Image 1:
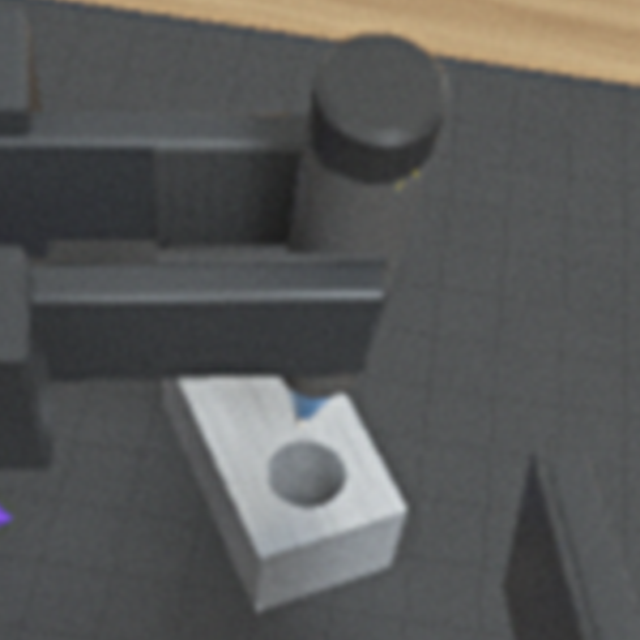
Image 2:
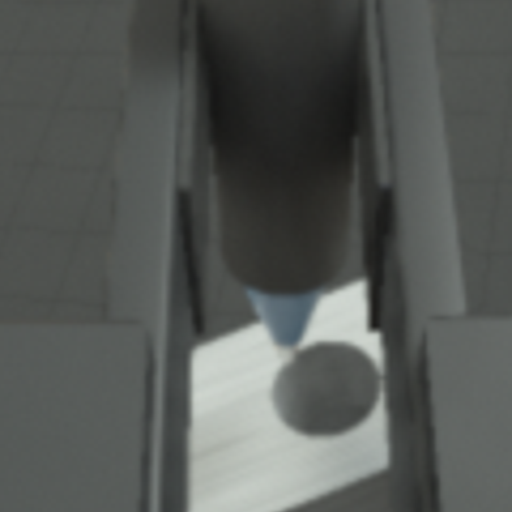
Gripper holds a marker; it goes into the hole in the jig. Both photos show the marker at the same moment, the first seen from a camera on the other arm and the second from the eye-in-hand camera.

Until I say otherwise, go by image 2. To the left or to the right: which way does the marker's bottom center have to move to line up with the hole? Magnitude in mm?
right, 3.5 mm
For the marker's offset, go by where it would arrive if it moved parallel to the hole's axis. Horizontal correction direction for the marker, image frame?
right
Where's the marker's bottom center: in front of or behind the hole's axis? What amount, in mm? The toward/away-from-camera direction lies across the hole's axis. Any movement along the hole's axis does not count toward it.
in front, 0.7 mm
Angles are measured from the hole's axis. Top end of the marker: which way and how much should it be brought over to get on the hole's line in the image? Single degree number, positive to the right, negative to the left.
-11.3°
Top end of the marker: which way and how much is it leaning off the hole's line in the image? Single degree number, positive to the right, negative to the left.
11.3°
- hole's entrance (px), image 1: (306, 473)
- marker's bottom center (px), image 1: (301, 423)
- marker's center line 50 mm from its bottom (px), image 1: (336, 279)
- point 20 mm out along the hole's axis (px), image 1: (315, 411)
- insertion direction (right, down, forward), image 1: [-0.06, 0.48, 0.87]
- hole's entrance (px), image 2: (326, 388)
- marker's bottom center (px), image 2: (287, 358)
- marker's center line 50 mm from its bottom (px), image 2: (282, 108)
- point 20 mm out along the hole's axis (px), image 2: (297, 314)
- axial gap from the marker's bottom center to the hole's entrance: 12.1 mm
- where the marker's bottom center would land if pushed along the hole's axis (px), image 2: (305, 401)
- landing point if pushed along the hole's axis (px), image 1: (296, 460)
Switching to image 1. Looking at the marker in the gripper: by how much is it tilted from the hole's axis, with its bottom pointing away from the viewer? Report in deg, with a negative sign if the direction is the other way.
11.3
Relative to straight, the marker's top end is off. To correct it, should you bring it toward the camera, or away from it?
away
